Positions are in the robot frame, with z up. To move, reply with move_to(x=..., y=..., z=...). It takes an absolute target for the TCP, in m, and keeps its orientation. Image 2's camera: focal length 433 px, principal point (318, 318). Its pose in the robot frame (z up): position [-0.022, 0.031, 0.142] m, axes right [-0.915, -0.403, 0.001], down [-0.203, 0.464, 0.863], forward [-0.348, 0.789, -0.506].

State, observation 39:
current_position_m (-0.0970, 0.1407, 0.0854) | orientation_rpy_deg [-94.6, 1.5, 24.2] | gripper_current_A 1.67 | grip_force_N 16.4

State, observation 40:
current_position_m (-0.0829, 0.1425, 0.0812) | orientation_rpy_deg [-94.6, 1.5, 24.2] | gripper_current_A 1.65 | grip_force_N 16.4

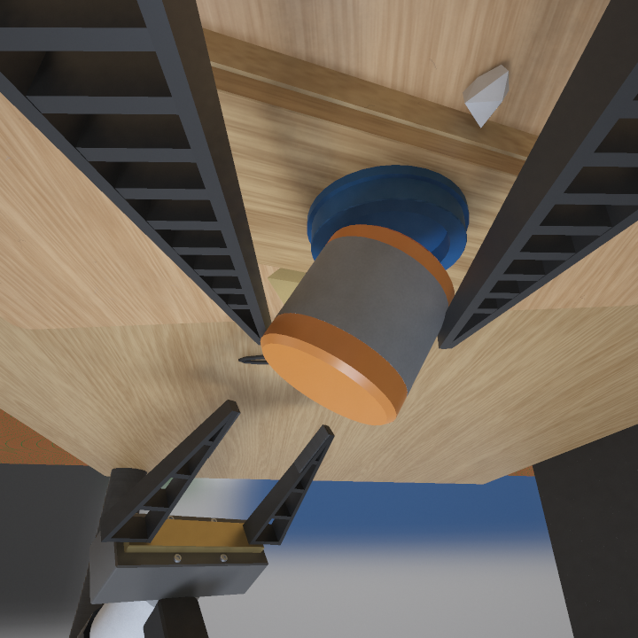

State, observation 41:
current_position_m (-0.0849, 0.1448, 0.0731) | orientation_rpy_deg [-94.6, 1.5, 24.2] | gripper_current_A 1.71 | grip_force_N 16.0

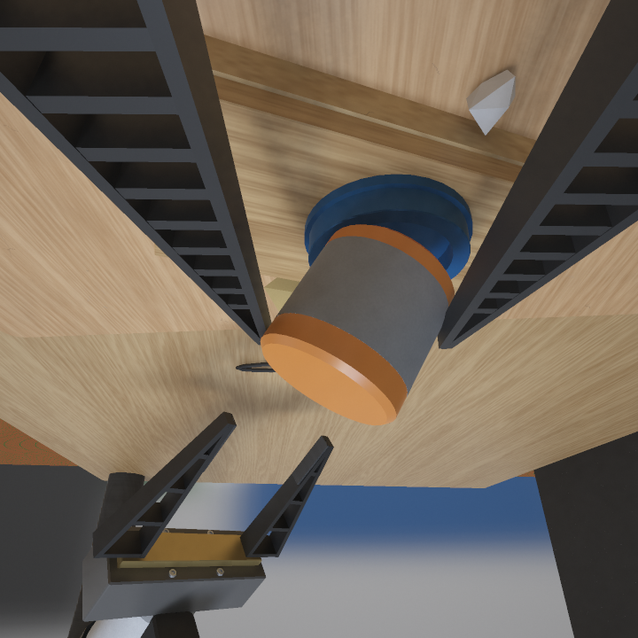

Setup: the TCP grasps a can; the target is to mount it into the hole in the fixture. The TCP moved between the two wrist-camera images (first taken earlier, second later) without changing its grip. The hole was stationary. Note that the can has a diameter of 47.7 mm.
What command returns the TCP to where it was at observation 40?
move_to(x=-0.0829, y=0.1425, z=0.0812)
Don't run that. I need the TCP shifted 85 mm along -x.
move_to(x=-0.1699, y=0.1448, z=0.0731)
